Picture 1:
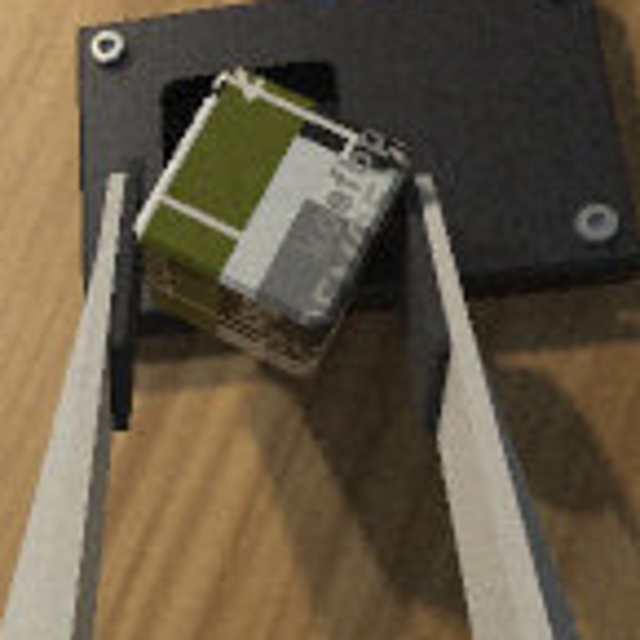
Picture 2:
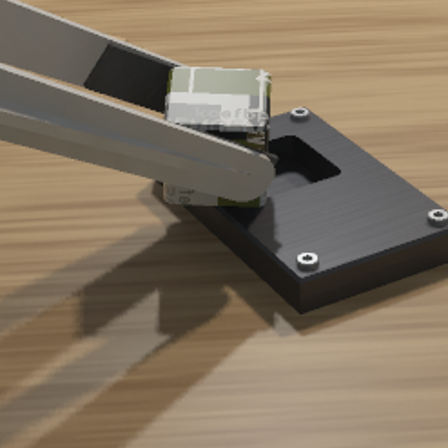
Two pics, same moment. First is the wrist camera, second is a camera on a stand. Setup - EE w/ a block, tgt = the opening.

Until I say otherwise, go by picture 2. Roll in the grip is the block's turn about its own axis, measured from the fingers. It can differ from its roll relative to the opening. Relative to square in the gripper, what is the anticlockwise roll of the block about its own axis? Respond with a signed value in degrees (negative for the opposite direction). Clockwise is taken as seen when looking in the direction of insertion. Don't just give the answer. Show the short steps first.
Across its lower end, its midline runs from (170, 174) to (263, 177)
Square in the fingers, that would run from (174, 187) to (258, 164)
So it's rolled about 27° clockwise
Final answer: -27
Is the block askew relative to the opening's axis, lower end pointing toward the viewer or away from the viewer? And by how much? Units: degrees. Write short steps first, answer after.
If it were straight, the block would be seen about 61° from end-on
It's seen about 51° from end-on
Its upper end leans 61 - 51 = 10° toward the viewer, so its lower end points away from the viewer
Final answer: 10 deg away
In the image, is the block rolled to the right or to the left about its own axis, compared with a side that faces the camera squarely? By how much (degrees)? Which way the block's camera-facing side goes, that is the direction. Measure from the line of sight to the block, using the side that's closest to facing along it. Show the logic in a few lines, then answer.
Across its lower end, its midline runs from (170, 174) to (263, 177)
Square to the camera, that would run from (170, 175) to (263, 177)
So it's rolled about 2° to the left
Final answer: 2 deg left
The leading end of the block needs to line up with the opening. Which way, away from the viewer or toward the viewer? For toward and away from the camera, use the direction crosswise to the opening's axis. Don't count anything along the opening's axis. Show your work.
Picture 2: lower end at (216, 176), opening at (275, 165)
Picture 1: lower end at (265, 260), opening at (252, 150)
Let g be the gap along the axis, d the offset away from picture 2's camera, and s the offset to the right in picture 2
s ≈ -15.8 mm
In picture 2 it looks -2.3 mm out along the axis: 0.88 g + 0.48 d + 0.01 s = -2.3
In picture 1 it looks -3.4 mm across the axis (right is positive): -0.74 d + 0.67 s = -3.4
Solving: g = 2.9 mm, d = -9.7 mm
Final answer: Away
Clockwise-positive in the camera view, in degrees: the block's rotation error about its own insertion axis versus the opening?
31°
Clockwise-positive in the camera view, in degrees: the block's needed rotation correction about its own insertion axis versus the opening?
-31°
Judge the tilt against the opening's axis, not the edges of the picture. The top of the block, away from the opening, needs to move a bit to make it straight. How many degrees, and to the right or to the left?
3° to the left
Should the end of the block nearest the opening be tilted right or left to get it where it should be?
right
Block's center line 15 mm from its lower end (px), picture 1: (270, 223)
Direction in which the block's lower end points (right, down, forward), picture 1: [0.00, 0.32, 0.95]
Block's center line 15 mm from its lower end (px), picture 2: (217, 131)
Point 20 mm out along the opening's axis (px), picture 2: (274, 99)
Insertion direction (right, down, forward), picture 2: [0.02, 0.88, 0.47]
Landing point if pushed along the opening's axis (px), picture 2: (217, 185)
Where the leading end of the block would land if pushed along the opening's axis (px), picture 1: (268, 266)
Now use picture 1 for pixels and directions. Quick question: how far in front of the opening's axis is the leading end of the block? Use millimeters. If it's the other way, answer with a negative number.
18.1
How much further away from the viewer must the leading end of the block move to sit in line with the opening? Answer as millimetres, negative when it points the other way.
18.1
